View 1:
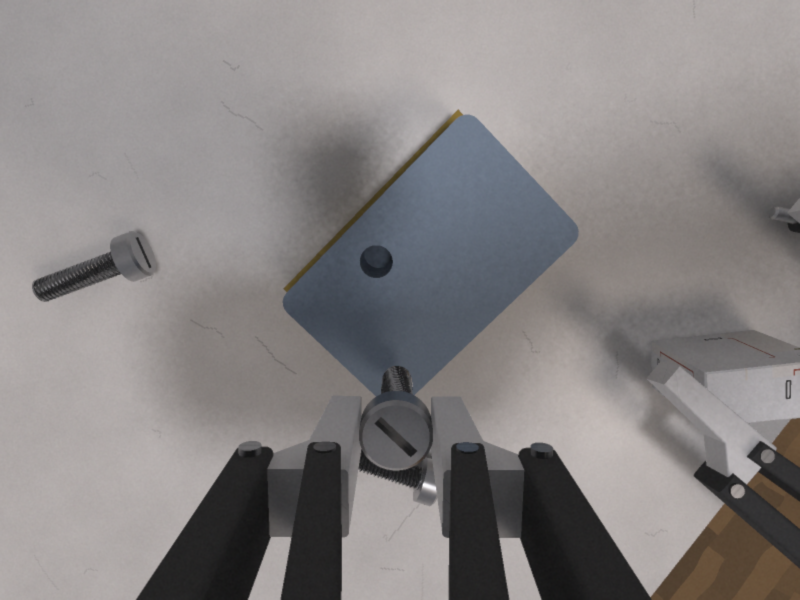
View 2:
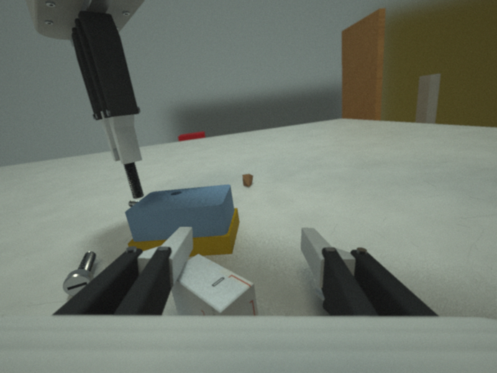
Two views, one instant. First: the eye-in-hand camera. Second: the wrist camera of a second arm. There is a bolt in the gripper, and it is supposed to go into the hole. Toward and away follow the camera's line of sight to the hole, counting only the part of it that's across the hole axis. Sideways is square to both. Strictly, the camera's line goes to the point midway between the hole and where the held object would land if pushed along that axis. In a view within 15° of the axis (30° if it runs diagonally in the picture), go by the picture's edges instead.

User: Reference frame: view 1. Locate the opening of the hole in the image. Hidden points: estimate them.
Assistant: (376, 261)
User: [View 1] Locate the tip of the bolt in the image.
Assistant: (397, 379)
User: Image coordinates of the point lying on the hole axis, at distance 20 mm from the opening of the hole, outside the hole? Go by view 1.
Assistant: (373, 269)
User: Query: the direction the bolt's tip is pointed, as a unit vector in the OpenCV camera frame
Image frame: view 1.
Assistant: [0.00, -0.19, 0.98]
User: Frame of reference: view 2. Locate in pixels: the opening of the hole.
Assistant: (176, 193)
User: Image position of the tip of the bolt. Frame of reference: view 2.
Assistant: (138, 197)
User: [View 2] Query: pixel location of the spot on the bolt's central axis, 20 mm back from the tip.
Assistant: (132, 175)
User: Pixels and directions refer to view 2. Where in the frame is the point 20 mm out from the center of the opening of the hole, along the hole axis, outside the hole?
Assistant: (172, 174)
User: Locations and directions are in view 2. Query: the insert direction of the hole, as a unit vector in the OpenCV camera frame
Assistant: [0.12, 0.94, 0.31]
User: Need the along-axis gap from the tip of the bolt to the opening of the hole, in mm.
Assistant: 10.3
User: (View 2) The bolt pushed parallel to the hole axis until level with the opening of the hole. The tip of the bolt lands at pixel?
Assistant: (141, 207)
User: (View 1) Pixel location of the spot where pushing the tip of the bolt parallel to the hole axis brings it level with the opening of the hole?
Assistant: (397, 369)
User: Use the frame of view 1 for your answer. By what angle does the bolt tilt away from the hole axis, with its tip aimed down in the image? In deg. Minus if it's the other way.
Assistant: 0
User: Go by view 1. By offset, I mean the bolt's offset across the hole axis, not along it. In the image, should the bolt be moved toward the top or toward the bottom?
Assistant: Top
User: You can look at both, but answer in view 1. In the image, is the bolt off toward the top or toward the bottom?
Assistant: Bottom
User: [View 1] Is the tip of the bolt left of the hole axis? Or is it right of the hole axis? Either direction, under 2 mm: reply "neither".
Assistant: right
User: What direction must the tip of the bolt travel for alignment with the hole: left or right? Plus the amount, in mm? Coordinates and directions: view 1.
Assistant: 6.9 mm left
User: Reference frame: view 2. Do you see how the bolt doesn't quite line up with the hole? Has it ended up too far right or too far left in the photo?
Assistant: It's ended up too far left.
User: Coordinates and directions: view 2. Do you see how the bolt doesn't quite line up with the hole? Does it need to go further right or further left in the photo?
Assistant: It needs to go further right.
